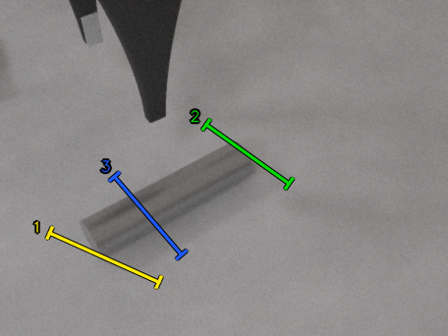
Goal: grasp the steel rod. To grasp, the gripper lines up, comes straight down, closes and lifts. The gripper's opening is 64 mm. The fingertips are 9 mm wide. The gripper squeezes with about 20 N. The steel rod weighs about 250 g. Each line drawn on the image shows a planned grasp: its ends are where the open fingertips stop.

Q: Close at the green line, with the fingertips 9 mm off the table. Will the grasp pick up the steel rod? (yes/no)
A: no
